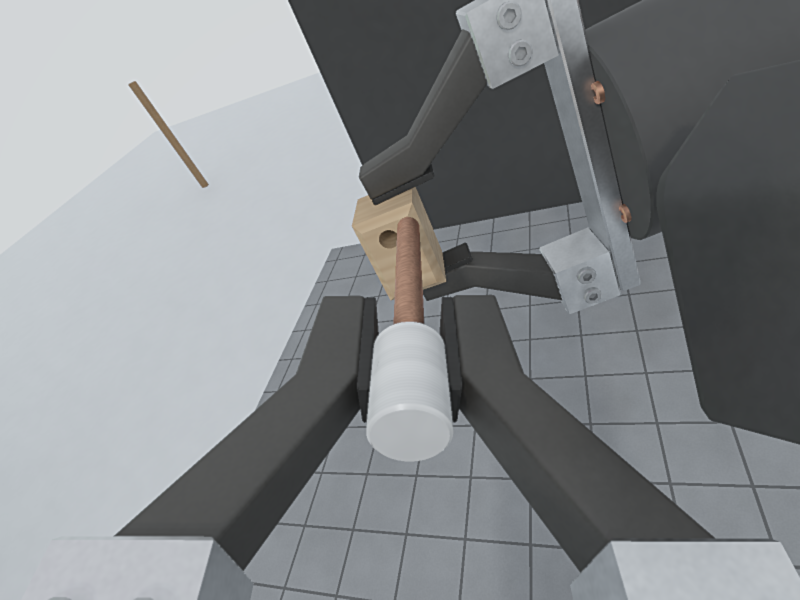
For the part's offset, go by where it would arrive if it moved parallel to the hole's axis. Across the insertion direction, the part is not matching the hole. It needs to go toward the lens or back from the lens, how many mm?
Back from the lens, 9.0 mm.

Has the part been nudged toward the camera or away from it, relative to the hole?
Toward it

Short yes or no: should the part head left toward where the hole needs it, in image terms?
Yes

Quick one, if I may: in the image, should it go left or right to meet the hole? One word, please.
left

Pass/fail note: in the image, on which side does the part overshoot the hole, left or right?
Right
